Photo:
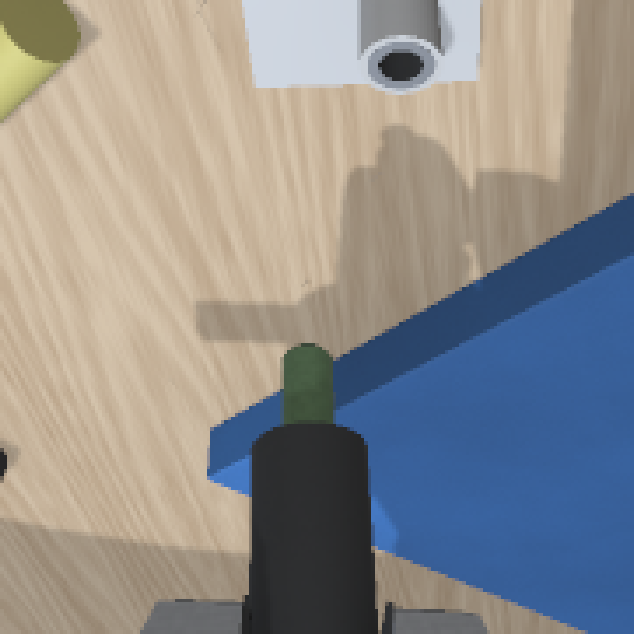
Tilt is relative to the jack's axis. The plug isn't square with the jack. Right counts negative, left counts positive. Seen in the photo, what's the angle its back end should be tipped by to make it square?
2.6°
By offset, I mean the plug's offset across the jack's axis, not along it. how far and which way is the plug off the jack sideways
12 mm left
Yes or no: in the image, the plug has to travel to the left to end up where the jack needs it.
No
